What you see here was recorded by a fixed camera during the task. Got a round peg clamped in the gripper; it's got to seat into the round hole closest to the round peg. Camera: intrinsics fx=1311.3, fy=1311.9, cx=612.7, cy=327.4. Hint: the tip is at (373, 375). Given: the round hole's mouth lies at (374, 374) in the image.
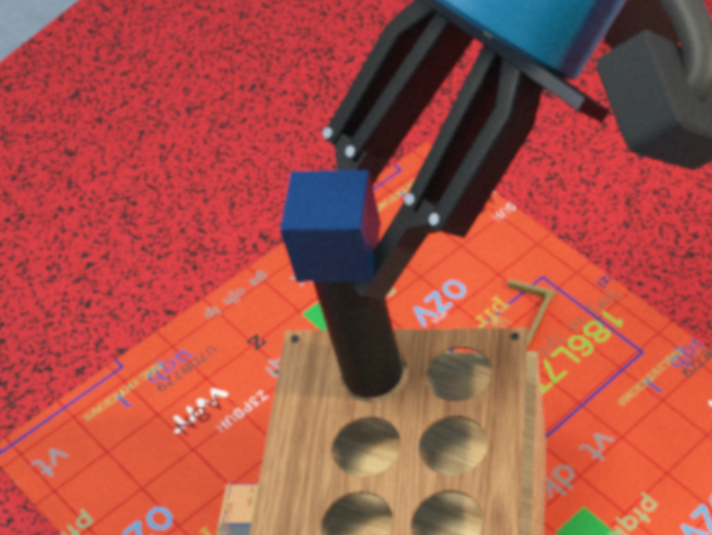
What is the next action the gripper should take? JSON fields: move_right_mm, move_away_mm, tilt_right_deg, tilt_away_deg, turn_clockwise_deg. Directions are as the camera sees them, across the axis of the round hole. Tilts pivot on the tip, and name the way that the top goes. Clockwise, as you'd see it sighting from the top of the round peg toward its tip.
{"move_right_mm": 0.7, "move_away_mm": 0.4, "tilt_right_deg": 0, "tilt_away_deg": 0, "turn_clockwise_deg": 0}
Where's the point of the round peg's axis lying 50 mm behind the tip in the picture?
(355, 309)
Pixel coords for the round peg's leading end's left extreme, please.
(348, 382)
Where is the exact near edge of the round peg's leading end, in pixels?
(378, 395)
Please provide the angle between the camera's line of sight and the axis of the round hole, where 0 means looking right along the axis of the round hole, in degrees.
36.1°
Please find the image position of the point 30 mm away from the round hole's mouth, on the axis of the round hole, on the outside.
(364, 336)
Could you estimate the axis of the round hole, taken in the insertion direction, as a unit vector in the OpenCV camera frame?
[0.01, 0.60, 0.80]
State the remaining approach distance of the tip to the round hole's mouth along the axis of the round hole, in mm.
0 mm
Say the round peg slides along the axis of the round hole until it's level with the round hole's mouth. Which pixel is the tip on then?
(373, 375)
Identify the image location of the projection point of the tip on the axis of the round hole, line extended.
(374, 374)
